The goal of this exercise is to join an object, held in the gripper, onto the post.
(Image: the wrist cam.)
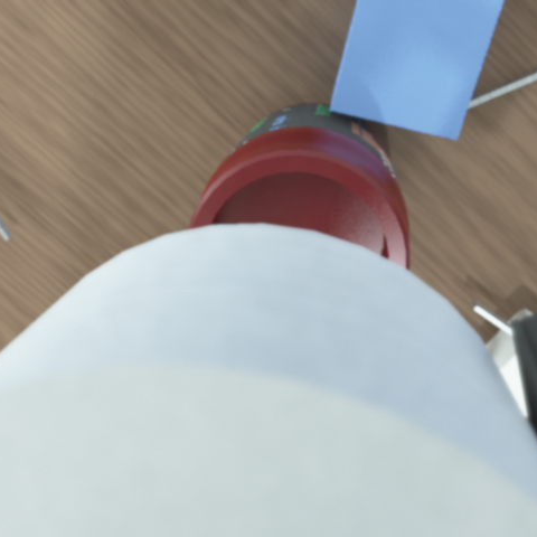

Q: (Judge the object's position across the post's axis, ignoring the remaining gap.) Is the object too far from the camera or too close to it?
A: Too close to the camera, by 4.9 mm.
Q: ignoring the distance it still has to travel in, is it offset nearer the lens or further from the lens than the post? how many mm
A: nearer the lens, 4.9 mm
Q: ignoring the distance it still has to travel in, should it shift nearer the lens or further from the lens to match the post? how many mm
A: further from the lens, 4.9 mm
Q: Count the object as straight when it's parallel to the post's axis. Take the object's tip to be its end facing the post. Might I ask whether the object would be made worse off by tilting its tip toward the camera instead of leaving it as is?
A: No
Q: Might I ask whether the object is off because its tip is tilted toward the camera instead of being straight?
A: No
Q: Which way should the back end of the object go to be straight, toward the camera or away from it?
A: Away from the camera, by 2.1°.
